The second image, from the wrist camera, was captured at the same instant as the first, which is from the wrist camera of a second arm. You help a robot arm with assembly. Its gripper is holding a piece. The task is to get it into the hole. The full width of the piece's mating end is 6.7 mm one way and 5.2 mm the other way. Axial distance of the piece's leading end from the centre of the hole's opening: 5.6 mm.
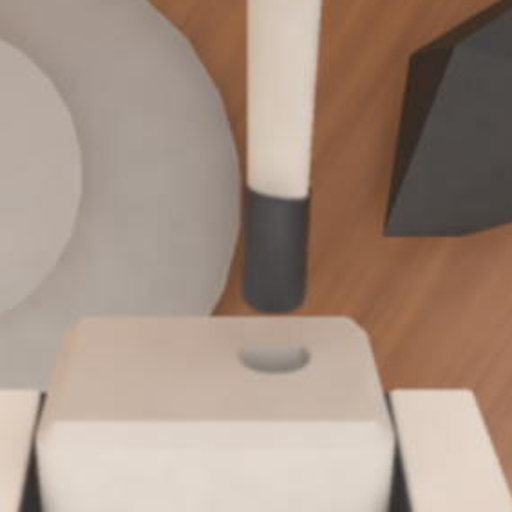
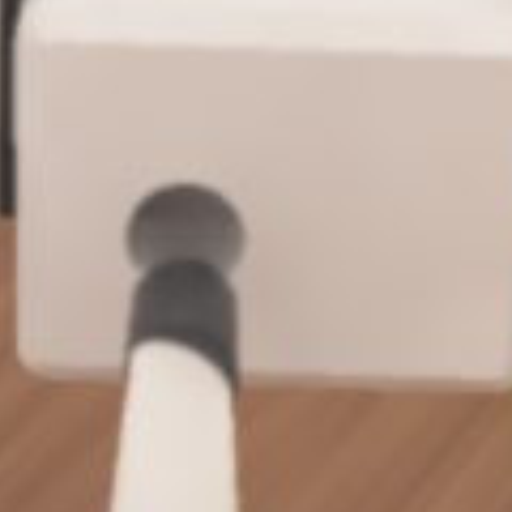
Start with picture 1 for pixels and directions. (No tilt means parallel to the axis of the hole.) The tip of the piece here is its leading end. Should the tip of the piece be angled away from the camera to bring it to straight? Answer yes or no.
no
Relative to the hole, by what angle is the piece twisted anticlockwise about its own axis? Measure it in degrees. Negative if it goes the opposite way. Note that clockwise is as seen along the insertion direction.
-30
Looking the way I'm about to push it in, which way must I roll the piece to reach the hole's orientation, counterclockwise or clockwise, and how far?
Counterclockwise, 30°.
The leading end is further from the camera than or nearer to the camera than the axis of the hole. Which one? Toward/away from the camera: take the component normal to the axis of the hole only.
Further
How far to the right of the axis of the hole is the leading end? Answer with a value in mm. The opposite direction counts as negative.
-0.2
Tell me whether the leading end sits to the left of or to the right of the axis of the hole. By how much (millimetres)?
Left, 0.2 mm
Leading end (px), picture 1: [273, 298]
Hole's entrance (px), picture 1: [273, 356]
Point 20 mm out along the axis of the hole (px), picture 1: [279, 171]
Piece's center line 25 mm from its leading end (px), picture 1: [281, 60]
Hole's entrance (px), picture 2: [185, 239]
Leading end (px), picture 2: [184, 306]
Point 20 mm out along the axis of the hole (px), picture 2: [180, 376]
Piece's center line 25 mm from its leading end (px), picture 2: [178, 463]
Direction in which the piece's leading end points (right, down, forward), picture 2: [0.01, -0.39, 0.92]
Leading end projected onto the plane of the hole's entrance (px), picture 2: [185, 271]
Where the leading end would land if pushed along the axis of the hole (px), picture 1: [272, 346]
